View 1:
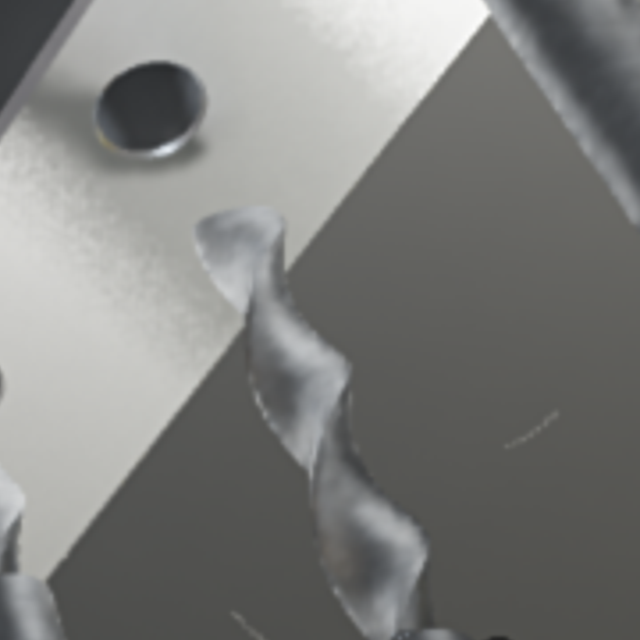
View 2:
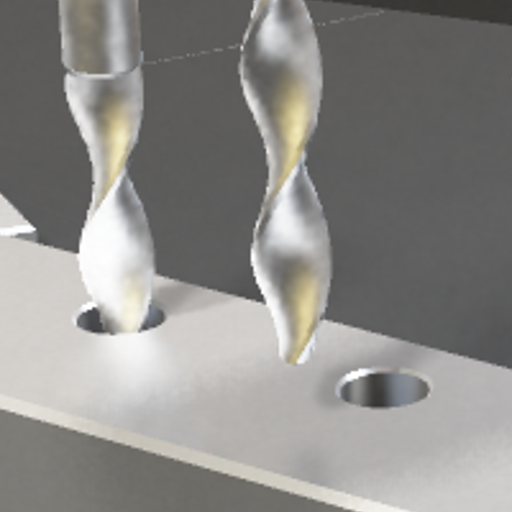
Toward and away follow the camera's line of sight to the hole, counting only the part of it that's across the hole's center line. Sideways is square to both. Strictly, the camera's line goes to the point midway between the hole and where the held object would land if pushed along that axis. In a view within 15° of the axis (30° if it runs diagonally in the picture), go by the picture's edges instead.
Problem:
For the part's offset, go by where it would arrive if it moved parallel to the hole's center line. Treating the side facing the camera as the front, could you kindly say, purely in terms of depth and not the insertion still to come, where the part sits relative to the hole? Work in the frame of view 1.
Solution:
Behind it
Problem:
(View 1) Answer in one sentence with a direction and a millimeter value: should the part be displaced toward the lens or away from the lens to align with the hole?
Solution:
It should be displaced 8 mm toward the lens.
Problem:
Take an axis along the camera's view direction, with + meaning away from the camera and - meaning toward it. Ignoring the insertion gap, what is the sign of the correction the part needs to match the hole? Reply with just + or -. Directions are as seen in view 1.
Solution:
-
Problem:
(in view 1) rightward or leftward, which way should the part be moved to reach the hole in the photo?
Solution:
leftward
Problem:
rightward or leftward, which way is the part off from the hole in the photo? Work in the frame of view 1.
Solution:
rightward
